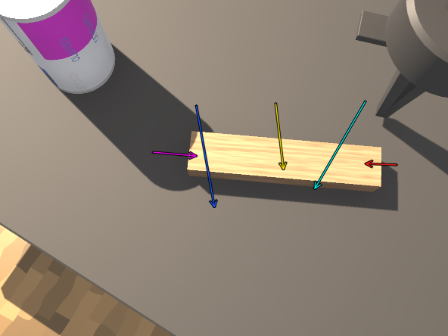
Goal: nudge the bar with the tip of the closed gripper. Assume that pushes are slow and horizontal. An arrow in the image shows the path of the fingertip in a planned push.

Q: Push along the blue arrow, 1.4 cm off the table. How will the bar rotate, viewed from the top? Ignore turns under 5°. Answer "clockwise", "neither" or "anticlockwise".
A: anticlockwise
